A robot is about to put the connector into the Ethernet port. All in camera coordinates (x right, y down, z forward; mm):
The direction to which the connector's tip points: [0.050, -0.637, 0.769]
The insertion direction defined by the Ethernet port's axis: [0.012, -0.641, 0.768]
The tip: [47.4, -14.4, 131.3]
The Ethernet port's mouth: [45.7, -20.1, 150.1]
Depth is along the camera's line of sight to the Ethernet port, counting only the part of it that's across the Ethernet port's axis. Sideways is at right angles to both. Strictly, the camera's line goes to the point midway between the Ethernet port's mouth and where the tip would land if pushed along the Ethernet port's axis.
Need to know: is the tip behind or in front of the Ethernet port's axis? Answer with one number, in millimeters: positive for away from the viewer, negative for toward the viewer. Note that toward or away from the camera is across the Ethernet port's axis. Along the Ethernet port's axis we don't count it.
-5.7
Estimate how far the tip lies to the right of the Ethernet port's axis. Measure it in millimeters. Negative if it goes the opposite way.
5.5
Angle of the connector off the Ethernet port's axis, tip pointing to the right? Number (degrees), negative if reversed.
1.8
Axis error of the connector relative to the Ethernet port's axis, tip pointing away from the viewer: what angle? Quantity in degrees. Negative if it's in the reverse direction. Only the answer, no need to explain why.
1.3
